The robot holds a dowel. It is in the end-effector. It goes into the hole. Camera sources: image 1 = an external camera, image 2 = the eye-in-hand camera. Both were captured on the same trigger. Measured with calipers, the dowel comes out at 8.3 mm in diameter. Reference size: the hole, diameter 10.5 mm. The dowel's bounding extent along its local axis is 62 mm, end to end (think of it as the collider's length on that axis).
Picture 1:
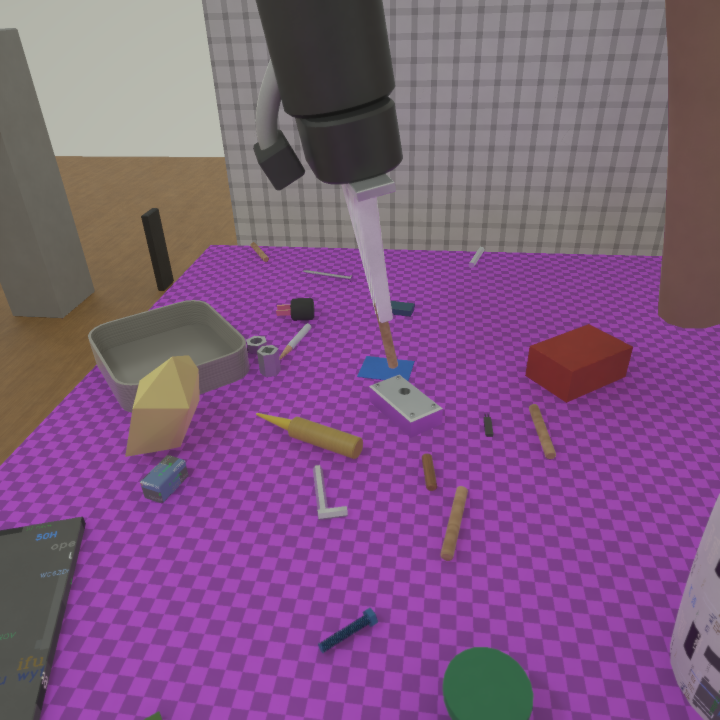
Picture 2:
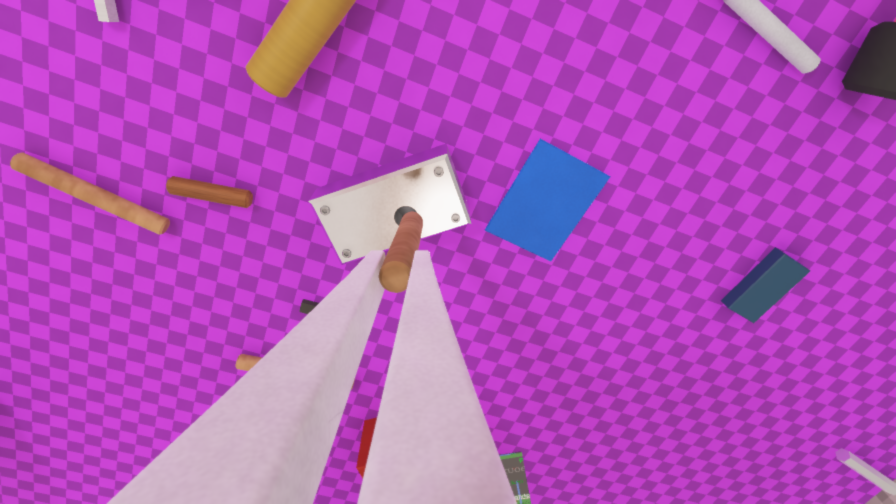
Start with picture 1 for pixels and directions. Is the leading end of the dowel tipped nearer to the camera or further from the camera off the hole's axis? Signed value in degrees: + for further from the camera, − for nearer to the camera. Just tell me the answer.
4

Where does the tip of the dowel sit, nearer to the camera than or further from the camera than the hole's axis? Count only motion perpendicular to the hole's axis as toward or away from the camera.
further

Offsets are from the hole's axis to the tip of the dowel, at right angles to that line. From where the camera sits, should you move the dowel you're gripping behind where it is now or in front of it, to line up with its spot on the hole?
In front

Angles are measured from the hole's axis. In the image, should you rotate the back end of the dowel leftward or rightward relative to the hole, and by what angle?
Rightward, 11°

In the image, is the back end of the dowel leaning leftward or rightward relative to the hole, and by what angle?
Leftward, 11°

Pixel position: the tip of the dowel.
(393, 366)

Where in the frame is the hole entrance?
(404, 391)

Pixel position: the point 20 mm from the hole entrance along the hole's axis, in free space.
(404, 371)

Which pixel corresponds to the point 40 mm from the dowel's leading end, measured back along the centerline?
(384, 326)

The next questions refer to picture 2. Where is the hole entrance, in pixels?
(406, 217)

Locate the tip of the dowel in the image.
(412, 222)

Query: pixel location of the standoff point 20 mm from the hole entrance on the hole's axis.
(403, 237)

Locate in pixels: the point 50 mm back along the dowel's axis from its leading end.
(399, 262)

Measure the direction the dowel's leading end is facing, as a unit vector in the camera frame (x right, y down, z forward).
[0.00, -0.28, 0.96]

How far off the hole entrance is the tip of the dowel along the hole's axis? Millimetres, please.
25 mm

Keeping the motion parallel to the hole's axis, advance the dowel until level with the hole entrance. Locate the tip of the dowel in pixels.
(415, 197)

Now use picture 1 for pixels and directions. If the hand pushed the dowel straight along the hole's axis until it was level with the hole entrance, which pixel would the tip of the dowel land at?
(393, 390)
